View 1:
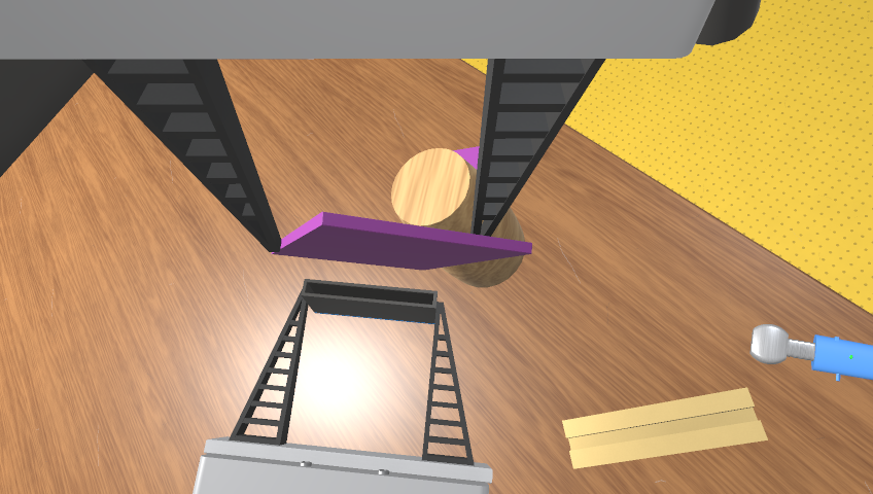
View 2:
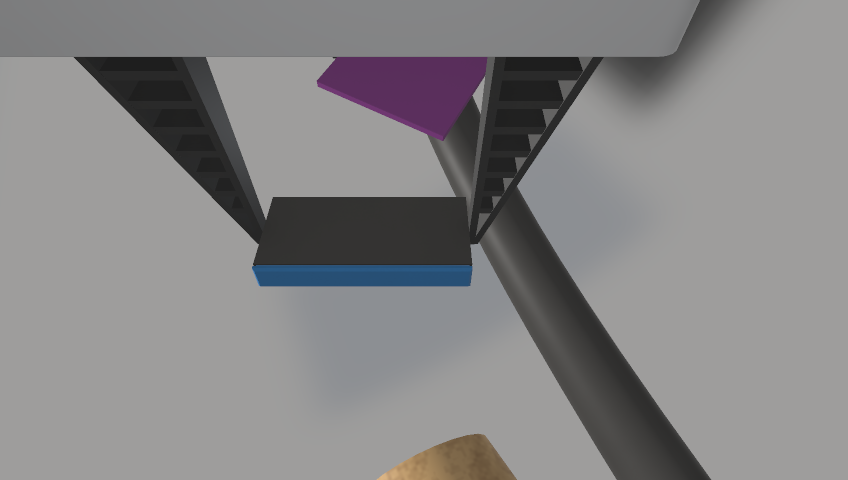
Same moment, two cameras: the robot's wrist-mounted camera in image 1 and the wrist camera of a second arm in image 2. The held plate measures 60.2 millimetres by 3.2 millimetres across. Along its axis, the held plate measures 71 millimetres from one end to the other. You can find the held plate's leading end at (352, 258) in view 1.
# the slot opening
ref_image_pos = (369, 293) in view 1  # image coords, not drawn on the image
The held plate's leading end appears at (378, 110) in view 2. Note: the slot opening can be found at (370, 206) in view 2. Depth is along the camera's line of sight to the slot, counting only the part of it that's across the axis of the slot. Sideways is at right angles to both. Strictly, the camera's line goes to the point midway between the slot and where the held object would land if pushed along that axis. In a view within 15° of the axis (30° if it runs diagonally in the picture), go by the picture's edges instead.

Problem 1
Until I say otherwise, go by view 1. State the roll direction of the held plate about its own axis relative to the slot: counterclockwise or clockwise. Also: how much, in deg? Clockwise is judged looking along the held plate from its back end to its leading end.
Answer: 6 deg counterclockwise

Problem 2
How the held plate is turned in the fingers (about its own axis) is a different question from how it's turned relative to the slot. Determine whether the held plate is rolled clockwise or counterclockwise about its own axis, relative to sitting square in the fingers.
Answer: clockwise

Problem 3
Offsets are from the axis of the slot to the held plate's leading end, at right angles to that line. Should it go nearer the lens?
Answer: No

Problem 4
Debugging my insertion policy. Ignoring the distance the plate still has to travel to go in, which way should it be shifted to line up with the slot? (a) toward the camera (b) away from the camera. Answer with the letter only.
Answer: b

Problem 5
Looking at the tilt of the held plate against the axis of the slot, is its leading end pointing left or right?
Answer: left

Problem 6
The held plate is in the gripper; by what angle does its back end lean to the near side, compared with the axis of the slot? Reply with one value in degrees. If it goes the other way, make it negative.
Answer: +25

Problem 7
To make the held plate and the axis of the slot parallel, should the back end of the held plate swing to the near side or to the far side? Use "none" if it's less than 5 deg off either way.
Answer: far side
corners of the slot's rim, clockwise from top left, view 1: (307, 282), (433, 293), (432, 304), (305, 292)
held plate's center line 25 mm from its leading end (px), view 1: (375, 252)
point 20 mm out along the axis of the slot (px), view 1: (364, 279)
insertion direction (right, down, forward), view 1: [0.00, 0.39, 0.92]
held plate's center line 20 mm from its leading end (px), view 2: (401, 79)
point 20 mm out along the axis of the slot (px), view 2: (373, 169)
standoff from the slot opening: 53.7 mm
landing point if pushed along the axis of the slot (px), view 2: (369, 198)
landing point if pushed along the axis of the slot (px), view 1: (368, 300)
